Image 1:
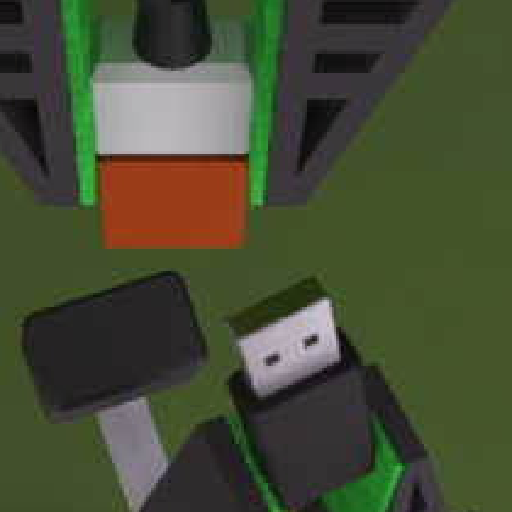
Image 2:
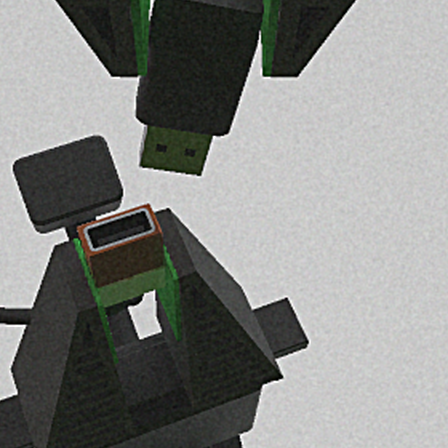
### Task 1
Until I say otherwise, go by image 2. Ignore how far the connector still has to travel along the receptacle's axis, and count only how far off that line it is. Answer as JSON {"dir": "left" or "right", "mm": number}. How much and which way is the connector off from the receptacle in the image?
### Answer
{"dir": "right", "mm": 11.3}
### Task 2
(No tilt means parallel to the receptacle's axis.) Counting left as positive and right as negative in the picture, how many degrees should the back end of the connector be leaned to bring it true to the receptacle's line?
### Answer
13°
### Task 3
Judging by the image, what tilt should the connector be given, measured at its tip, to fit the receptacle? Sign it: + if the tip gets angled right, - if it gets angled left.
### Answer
13°
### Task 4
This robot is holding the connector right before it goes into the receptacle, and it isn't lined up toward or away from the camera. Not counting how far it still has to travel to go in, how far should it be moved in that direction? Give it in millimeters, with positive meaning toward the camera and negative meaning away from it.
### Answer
+6.3 mm
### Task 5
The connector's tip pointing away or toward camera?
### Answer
toward
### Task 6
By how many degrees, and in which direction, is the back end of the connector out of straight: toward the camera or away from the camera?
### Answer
8°, away from the camera
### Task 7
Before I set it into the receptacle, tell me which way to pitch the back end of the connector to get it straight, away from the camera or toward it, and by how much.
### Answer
Toward the camera by 8°
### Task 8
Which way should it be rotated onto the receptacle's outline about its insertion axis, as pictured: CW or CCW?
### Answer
CCW
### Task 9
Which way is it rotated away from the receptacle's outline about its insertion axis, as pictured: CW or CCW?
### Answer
CW
